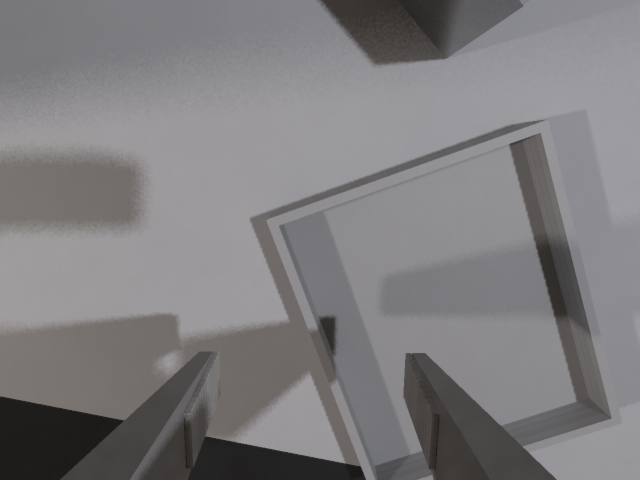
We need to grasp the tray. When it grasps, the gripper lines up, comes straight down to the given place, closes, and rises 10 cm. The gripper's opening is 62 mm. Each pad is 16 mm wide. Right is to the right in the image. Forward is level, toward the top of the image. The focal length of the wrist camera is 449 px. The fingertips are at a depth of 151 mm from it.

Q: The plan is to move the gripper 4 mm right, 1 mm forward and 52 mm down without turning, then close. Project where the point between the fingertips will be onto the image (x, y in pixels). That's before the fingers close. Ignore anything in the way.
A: (321, 315)

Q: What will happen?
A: It's held firmly, and lifts cleanly.

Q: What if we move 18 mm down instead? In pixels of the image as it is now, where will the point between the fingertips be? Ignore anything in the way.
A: (312, 350)

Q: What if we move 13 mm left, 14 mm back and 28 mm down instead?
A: (279, 372)

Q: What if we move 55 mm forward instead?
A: (312, 211)

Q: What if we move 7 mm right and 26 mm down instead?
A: (330, 341)

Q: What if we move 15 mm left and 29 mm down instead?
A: (274, 338)

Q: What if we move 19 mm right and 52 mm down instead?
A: (355, 317)

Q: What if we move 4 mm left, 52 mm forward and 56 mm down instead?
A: (303, 201)
